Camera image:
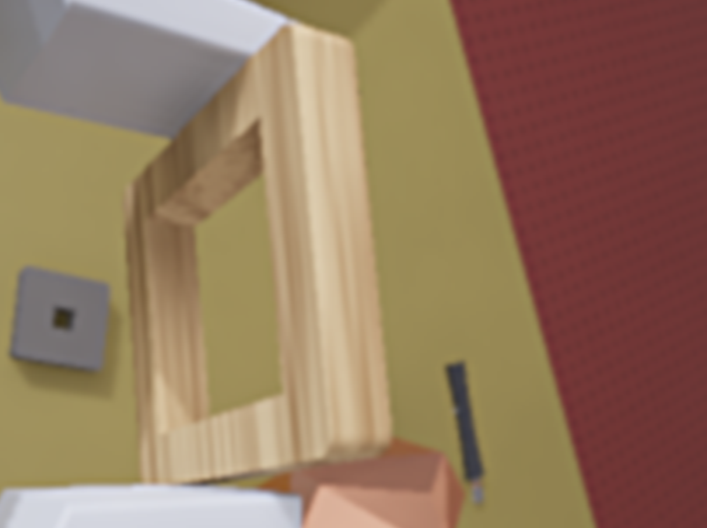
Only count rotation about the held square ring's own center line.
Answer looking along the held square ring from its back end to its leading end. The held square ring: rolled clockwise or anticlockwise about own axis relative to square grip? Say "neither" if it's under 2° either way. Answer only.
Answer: Anticlockwise
